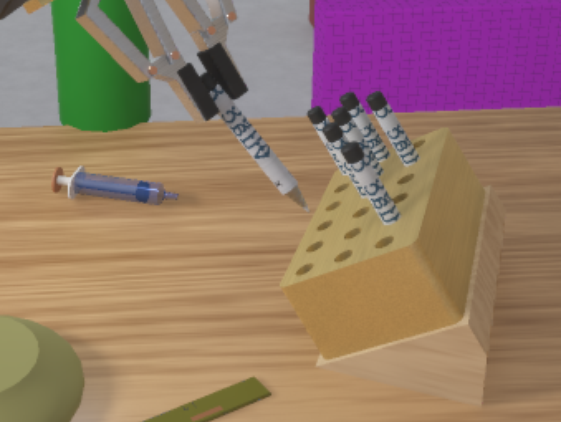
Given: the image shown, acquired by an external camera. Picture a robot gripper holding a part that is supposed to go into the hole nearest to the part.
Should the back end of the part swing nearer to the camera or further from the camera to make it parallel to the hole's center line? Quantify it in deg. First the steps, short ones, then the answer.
If it were straight, the part would be seen about 71° from end-on
It's seen about 73° from end-on
Its back end leans 73 - 71 = 2° further from the camera, so its leading end points nearer to the camera
So: Nearer, 2°

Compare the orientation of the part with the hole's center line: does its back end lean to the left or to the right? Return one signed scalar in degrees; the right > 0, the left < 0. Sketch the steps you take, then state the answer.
Leading end at [309, 211]
50 mm back along its center line: [249, 137]
If it were straight, that would be at [260, 131]
The difference has a component of 13.3 px to the left
At about 1.92 px/mm, that's 13.3 / 1.92 = 6.9 mm
Its back end leans asin(6.9 / 50) = 8° that way, so its leading end points to the right
So: -8

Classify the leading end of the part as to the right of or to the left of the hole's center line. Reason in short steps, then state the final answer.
Leading end at [309, 211], hole at [343, 256]
Gap along the axis ≈ 27.9 mm
Pushed straight in, it lands at [335, 256]
Its miss has a component of 6.9 px to the left
Scale that way ≈ 1.92 px/mm
Offset = 6.9 / 1.92 = 3.6 mm
So: Left

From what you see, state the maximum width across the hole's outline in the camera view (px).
21 px

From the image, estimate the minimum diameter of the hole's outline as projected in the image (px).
8 px

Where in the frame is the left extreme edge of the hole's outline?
[334, 261]

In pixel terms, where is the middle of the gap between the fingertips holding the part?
[222, 106]

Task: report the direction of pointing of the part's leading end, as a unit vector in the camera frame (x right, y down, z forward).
[0.63, 0.78, 0.03]

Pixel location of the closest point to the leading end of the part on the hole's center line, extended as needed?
[316, 211]
